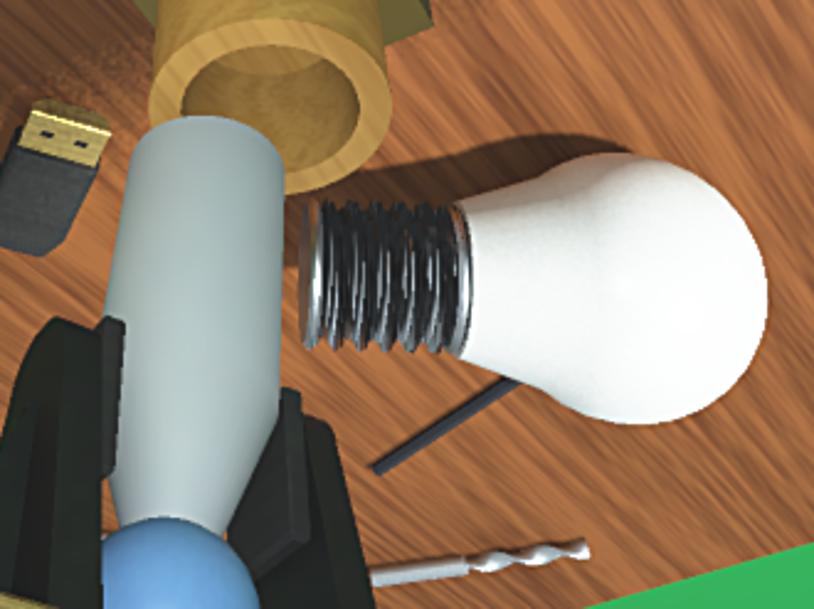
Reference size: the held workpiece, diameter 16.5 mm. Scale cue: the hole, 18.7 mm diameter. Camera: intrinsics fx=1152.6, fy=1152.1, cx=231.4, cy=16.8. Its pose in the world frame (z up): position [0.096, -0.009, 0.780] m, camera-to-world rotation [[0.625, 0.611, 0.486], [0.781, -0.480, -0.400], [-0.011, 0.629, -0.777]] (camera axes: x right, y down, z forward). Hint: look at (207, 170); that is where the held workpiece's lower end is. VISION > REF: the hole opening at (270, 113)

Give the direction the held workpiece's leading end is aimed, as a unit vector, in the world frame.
[0.05, 0.02, -1.00]

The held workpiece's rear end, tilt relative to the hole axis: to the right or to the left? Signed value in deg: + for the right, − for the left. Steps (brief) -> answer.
Leading end at (207, 170)
30 mm back along its center line: (182, 420)
If it were straight, that would be at (197, 426)
The difference has a component of 15.3 px to the left
At about 11.71 px/mm, that's 15.3 / 11.71 = 1.3 mm
Its rear end leans asin(1.3 / 30) = 2° that way, so its leading end points to the right
So: -2

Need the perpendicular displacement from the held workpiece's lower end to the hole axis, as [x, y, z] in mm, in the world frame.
[-0.3, 8.7, 0.0]

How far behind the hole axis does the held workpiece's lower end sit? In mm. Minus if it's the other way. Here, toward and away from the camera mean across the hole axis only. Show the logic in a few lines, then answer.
Leading end at (207, 170), hole at (270, 113)
Gap along the axis ≈ 2.8 mm
Pushed straight in, it lands at (207, 150)
Its miss has a component of 38.3 px away from the viewer
Scale that way ≈ 6.73 px/mm
Offset = 38.3 / 6.73 = 5.7 mm
So: 5.7

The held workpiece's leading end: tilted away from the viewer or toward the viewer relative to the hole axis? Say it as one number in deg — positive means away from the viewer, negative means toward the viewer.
2

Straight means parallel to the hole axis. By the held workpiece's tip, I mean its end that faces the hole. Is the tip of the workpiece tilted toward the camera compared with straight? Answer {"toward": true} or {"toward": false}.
{"toward": false}

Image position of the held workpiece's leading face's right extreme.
(280, 173)

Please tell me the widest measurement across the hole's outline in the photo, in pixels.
178

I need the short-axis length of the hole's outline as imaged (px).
129

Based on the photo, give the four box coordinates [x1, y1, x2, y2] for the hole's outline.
[181, 45, 359, 174]

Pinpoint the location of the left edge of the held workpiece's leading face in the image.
(134, 167)

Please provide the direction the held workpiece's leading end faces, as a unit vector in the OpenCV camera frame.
[0.05, -0.60, 0.79]

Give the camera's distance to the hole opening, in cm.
12.1 cm

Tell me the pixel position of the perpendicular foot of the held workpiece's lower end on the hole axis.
(270, 132)
